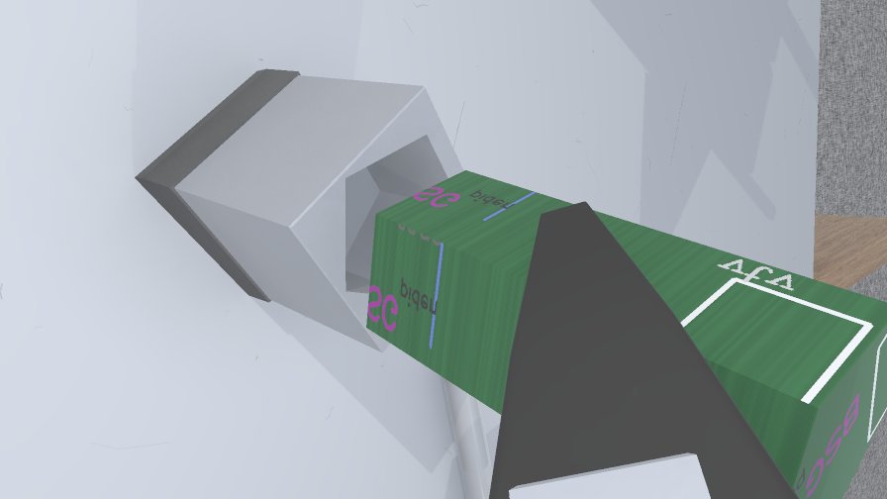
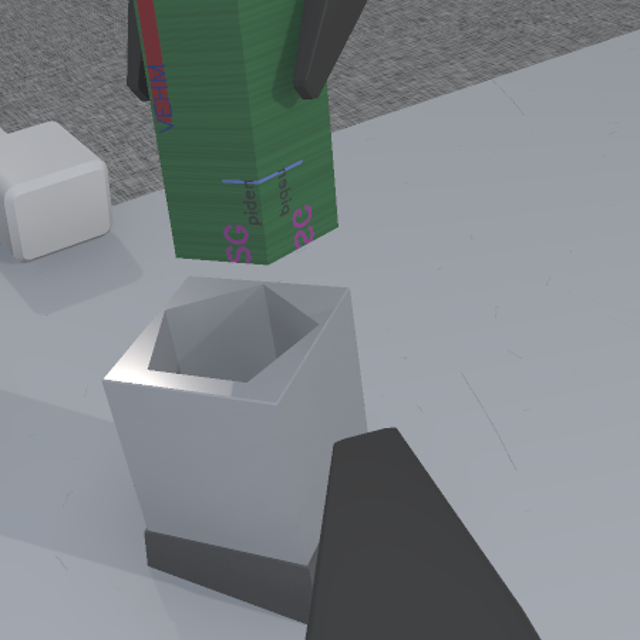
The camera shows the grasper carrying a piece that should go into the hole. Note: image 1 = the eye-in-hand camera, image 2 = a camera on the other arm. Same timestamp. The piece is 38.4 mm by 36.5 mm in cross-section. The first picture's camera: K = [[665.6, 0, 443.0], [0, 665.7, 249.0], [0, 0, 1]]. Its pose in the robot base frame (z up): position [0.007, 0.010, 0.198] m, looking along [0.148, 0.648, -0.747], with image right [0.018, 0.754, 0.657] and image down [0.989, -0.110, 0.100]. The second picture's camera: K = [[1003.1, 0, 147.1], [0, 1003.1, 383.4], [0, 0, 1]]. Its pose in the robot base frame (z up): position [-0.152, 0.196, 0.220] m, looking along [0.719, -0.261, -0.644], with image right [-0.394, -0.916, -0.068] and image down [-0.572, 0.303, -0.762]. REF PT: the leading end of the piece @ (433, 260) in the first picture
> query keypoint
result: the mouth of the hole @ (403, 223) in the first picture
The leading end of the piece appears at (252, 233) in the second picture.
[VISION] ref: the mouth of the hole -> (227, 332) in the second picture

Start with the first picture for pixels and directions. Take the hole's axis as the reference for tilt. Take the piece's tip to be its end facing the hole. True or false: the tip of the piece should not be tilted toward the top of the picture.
True
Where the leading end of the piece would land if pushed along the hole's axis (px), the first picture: (365, 239)
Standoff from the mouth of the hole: 22 mm
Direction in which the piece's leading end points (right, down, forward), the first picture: [-0.66, -0.30, 0.69]
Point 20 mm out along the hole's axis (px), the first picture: (465, 241)
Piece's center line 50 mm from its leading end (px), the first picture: (637, 357)
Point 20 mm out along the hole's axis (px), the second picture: (212, 262)
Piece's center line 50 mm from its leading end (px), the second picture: (225, 15)
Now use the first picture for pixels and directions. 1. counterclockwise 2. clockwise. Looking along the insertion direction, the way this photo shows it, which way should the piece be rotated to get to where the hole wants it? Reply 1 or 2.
1
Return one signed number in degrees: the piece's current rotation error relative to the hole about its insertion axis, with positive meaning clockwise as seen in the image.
2
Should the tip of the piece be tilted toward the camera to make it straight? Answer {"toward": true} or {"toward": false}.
{"toward": true}
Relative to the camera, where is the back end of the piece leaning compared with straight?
Toward the camera
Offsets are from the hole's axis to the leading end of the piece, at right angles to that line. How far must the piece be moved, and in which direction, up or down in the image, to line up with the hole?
6 mm up
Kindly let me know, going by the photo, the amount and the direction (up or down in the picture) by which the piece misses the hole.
Down, 6 mm
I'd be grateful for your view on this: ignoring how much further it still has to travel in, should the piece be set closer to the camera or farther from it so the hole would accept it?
farther
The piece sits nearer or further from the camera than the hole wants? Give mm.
Nearer, 11 mm.
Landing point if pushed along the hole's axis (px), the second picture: (266, 310)
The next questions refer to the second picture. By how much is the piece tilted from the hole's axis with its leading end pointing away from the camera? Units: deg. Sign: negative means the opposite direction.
-6
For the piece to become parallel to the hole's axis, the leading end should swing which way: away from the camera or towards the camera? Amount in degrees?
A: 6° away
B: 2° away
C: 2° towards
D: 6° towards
A
